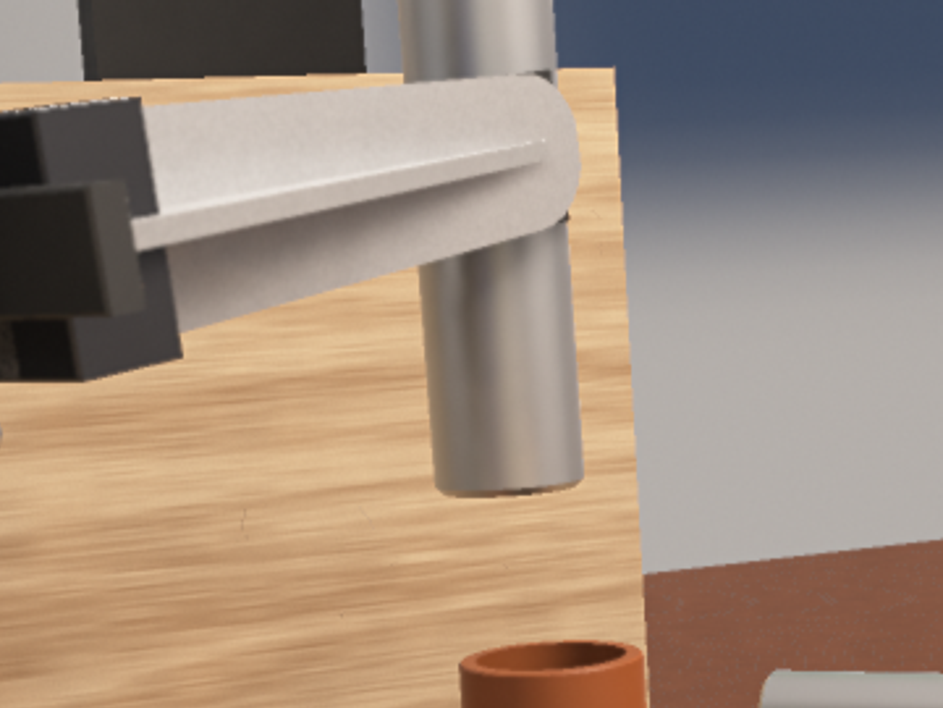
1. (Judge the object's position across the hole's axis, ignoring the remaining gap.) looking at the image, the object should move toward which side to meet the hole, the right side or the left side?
the right side
